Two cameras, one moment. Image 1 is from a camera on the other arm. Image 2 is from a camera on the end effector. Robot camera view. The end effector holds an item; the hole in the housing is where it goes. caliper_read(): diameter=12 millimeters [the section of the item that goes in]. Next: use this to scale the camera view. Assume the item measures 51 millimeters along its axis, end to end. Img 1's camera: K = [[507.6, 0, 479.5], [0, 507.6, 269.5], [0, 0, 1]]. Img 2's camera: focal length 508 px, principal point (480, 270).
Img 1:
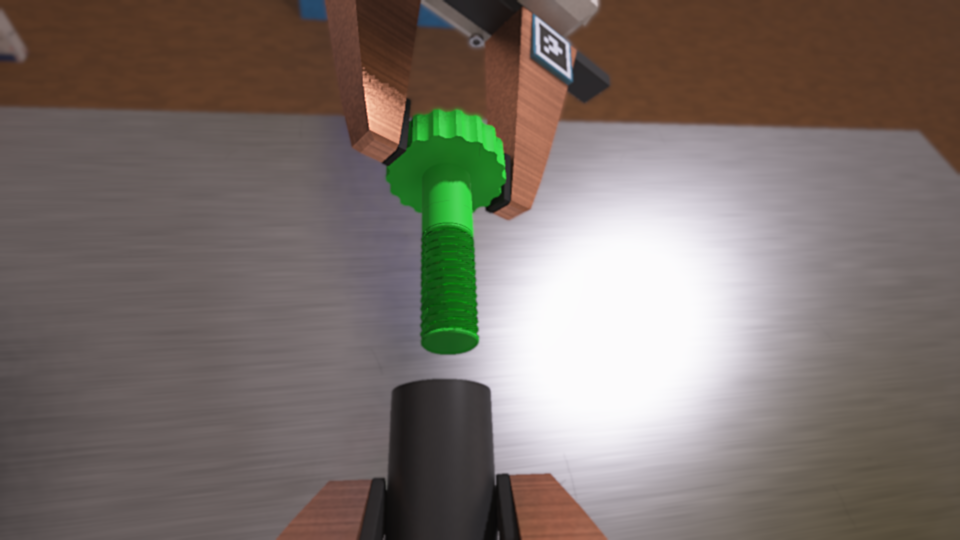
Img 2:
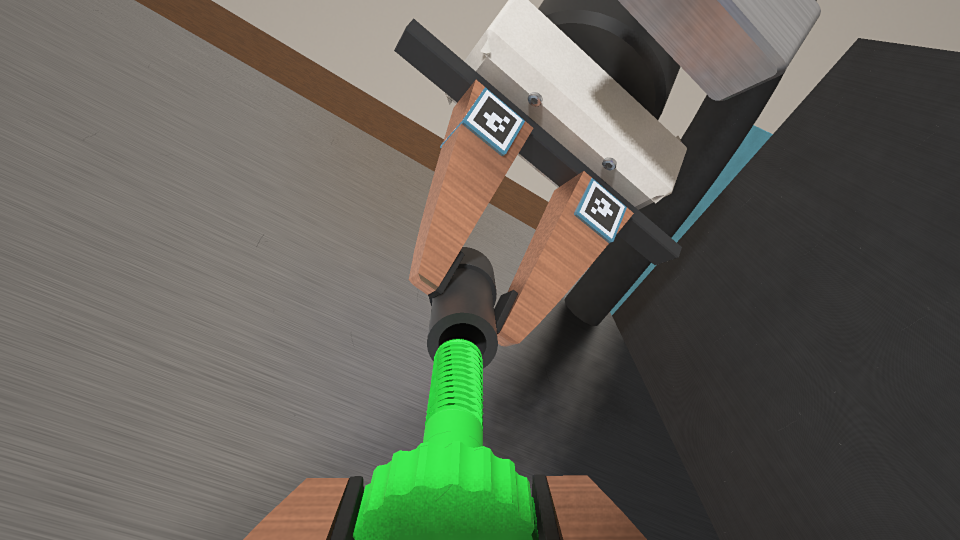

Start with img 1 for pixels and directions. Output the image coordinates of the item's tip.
(450, 344)
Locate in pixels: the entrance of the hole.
(441, 392)
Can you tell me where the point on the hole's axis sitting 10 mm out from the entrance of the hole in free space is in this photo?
(441, 342)
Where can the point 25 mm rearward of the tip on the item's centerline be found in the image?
(447, 240)
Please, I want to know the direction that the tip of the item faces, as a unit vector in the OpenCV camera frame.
[0.05, 0.85, -0.53]
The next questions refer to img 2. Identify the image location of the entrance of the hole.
(462, 344)
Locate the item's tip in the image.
(458, 358)
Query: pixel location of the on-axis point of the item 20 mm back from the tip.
(455, 413)
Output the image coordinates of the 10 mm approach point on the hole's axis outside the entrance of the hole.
(462, 365)
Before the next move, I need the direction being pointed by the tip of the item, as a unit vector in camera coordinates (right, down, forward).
[0.00, -0.42, 0.91]
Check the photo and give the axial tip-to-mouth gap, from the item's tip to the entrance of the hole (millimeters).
9.3
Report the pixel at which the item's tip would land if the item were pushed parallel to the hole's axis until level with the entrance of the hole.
(459, 339)
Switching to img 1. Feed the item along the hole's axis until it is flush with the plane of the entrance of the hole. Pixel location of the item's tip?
(450, 391)
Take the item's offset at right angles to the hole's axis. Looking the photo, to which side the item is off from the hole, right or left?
Right
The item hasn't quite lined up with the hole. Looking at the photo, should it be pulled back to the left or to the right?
It should be pulled back to the left.
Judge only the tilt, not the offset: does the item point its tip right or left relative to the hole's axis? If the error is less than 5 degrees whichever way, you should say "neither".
neither
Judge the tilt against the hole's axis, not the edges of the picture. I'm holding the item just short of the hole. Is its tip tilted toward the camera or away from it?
Toward the camera.
